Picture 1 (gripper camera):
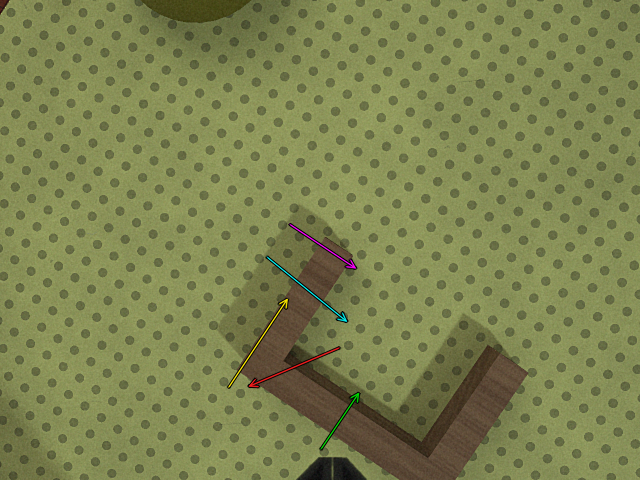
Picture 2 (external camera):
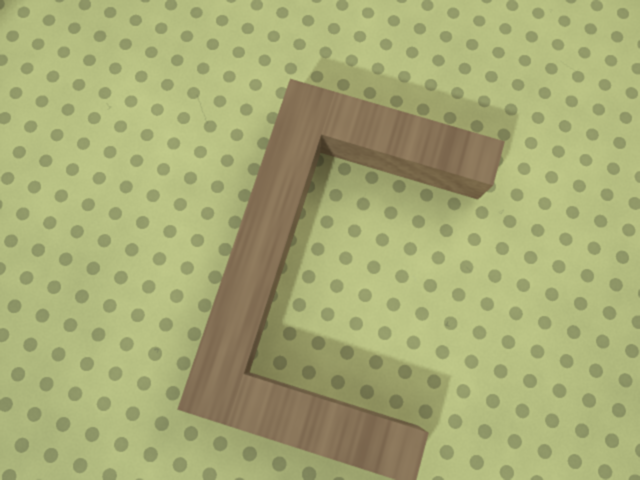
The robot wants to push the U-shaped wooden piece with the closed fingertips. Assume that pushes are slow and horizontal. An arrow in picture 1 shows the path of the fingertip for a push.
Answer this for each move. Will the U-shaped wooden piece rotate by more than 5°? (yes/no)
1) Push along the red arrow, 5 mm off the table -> yes
